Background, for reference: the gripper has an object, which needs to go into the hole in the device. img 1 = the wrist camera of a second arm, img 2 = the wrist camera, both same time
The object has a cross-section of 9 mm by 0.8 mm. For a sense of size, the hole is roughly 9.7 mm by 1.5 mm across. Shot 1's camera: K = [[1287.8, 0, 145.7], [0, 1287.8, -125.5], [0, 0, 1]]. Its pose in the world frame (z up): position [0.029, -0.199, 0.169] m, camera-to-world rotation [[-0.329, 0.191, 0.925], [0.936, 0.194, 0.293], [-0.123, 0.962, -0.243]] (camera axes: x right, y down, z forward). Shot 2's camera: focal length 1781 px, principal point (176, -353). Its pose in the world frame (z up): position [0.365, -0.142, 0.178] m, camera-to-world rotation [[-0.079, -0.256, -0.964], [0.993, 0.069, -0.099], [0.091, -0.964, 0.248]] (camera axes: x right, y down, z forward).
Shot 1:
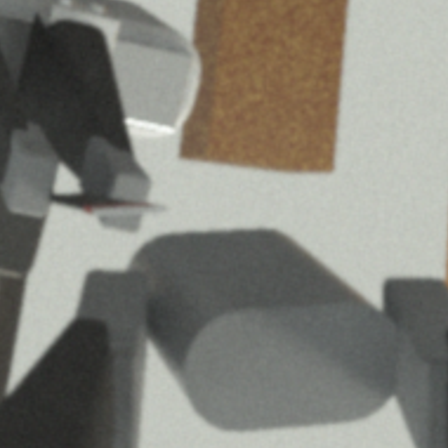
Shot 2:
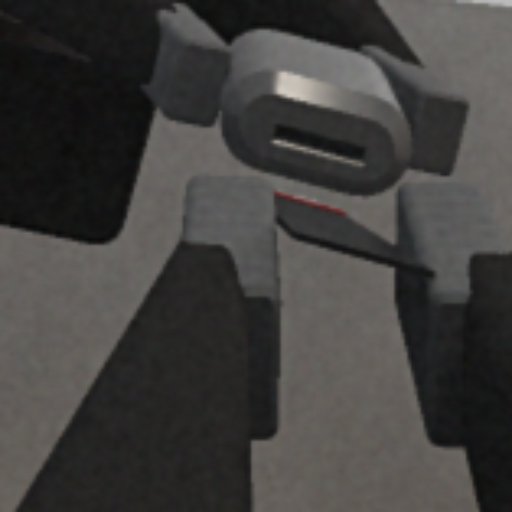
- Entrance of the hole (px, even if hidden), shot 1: (216, 268)
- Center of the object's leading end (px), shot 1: (133, 211)
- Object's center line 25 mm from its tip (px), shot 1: (94, 203)
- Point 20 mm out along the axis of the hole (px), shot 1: (171, 220)
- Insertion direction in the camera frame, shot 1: [0.23, 0.00, -0.97]
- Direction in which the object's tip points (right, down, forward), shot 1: [0.23, -0.20, -0.95]
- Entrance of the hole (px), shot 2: (320, 144)
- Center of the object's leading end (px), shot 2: (287, 197)
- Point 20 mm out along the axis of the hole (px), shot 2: (332, 194)
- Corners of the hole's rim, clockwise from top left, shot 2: (277, 126), (366, 149), (362, 163), (274, 139)
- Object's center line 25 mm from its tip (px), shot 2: (312, 216)
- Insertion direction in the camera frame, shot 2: [0.02, 0.04, 1.00]
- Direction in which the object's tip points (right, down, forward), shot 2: [-0.02, 0.24, 0.97]
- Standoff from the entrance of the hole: 23 mm
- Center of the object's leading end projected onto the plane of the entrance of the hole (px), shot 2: (279, 139)
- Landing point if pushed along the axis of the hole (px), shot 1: (178, 264)
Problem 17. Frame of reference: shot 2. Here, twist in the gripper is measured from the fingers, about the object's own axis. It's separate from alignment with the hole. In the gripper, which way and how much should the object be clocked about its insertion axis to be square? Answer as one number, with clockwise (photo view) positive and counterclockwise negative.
-14°
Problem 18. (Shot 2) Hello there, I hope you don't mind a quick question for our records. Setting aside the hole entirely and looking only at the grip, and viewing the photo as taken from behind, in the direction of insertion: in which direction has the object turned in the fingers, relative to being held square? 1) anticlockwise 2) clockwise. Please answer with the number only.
2
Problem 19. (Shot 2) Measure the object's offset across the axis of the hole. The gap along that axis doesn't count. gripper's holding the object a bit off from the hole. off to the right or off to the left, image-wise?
to the left
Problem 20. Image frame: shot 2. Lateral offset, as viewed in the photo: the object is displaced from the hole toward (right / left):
Left
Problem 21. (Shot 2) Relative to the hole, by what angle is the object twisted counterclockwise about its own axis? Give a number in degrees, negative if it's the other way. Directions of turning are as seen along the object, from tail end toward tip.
-1
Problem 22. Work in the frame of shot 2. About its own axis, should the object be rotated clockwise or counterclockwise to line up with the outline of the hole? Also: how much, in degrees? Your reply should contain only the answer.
1° counterclockwise
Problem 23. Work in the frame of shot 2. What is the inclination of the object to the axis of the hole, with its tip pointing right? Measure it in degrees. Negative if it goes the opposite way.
-2
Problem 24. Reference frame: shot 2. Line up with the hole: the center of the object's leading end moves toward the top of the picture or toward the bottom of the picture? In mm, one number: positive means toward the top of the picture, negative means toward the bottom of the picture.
-1
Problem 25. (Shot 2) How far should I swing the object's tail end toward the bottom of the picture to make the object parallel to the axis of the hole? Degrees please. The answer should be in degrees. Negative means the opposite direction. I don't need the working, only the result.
11
